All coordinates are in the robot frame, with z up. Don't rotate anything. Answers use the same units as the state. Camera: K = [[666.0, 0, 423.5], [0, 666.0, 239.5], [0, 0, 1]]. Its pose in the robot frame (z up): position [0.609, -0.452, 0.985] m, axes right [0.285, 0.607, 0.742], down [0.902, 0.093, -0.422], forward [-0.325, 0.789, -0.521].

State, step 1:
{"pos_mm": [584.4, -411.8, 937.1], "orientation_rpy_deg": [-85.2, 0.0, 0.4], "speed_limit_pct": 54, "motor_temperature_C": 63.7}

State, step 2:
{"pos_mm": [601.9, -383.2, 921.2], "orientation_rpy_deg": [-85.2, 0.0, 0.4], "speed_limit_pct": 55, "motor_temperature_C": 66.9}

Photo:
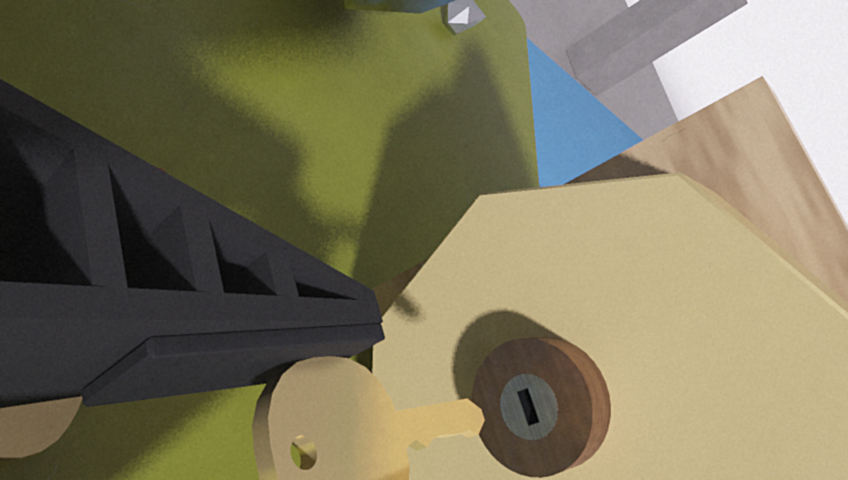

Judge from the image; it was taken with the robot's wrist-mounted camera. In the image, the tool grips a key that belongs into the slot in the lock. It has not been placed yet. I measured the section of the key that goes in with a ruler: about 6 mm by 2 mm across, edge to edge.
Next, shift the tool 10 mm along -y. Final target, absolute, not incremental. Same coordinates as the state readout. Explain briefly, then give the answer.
Now at [601.9, -383.2, 921.2]
Move by [0.0, -10.0, 0.0]
x: 601.9 + 0.0 = 601.9
y: -383.2 - 10.0 = -393.2
z: 921.2 + 0.0 = 921.2
So: [601.9, -393.2, 921.2]
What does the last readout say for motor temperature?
66.9 C
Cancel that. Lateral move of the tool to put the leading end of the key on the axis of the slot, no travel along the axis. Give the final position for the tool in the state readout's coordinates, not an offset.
[602.1, -383.2, 921.2]
